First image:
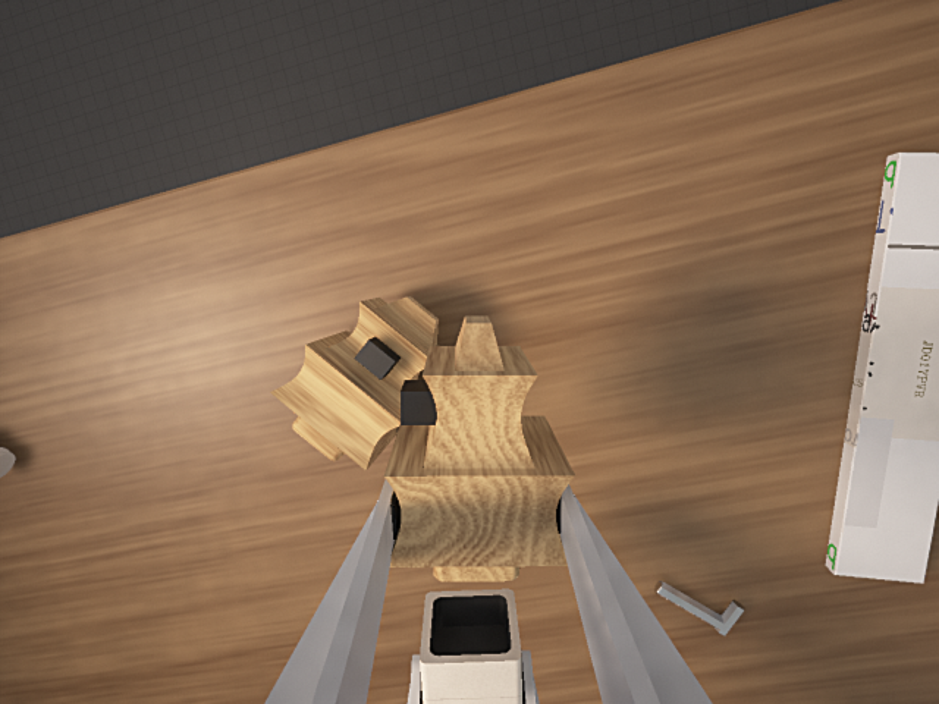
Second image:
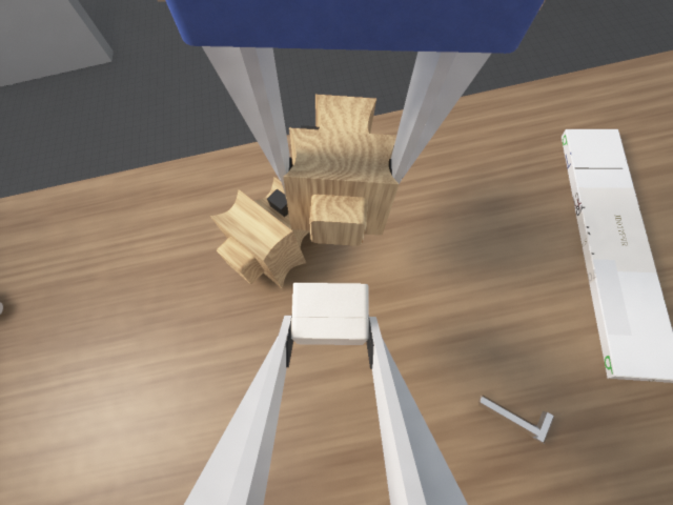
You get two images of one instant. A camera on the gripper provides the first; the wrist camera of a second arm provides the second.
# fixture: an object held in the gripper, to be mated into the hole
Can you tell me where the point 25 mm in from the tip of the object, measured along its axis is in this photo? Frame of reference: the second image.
(339, 190)
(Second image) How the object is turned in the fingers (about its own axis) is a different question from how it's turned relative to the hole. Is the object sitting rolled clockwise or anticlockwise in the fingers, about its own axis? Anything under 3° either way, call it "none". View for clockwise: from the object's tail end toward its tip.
none
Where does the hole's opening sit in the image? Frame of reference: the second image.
(330, 291)
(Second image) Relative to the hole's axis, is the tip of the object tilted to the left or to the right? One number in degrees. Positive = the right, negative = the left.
-2
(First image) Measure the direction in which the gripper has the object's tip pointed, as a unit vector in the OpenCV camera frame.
[-0.01, 0.98, 0.19]
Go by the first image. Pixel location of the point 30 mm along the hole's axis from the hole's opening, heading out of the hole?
(466, 550)
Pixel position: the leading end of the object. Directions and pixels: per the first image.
(475, 558)
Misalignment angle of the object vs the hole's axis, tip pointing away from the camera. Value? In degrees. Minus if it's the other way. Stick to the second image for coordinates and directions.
-5
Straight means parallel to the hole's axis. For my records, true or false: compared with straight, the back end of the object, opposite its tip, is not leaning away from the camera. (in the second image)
False
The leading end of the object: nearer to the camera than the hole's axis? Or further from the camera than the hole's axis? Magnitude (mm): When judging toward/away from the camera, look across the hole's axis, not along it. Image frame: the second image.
2 mm nearer
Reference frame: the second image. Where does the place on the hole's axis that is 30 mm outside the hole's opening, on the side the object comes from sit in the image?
(331, 232)
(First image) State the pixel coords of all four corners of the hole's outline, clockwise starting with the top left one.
(433, 597), (506, 594), (512, 653), (428, 656)
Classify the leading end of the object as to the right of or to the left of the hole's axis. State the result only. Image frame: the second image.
right
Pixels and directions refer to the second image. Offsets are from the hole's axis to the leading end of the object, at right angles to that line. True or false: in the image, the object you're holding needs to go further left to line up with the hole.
True
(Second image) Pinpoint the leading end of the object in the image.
(337, 233)
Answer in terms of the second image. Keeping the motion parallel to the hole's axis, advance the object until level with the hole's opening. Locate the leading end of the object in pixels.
(336, 290)
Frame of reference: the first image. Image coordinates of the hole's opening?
(470, 623)
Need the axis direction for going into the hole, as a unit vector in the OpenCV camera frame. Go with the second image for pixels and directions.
[-0.01, 0.95, -0.30]
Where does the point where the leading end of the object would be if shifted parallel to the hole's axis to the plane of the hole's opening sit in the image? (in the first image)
(478, 627)
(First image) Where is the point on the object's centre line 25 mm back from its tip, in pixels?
(476, 488)
